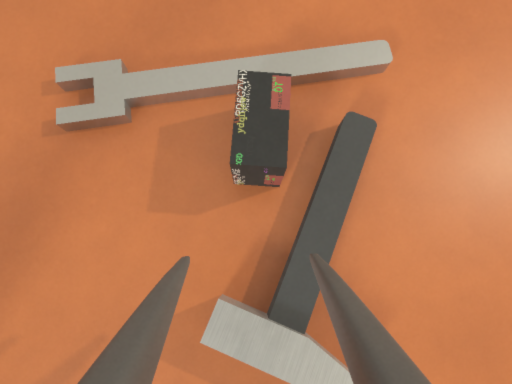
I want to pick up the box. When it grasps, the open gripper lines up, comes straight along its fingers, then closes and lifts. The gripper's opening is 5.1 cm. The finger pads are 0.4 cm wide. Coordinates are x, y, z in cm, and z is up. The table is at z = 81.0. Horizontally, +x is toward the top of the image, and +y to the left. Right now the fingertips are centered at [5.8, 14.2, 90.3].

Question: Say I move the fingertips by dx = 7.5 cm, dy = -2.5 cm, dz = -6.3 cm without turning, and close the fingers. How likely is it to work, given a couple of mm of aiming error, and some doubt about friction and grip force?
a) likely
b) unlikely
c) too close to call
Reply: b
